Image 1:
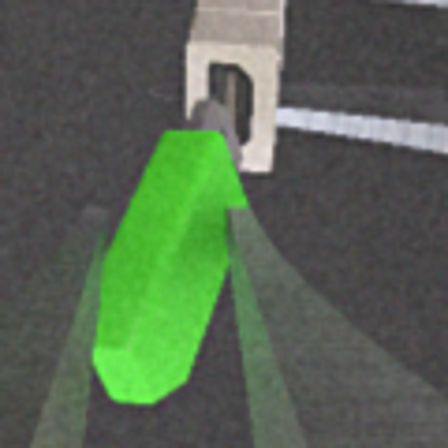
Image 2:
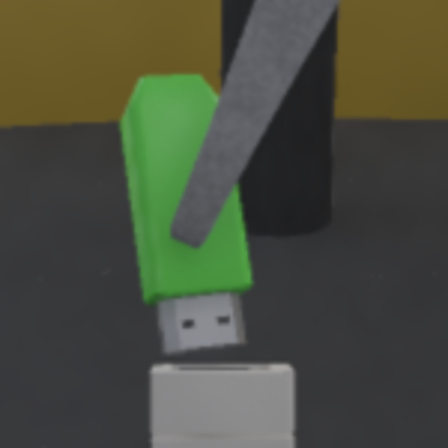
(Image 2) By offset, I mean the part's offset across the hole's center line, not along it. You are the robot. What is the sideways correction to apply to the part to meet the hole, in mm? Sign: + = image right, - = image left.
+2.5 mm
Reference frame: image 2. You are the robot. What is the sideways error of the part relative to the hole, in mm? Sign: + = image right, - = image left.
-2.5 mm
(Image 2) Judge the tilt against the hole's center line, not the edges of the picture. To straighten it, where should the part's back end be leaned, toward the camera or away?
It should be leaned toward the camera.
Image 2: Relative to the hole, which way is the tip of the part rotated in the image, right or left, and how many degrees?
Right, 8 degrees
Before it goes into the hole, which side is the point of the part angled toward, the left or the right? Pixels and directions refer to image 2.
It's angled toward the right.
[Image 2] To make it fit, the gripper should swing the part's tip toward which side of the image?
Left
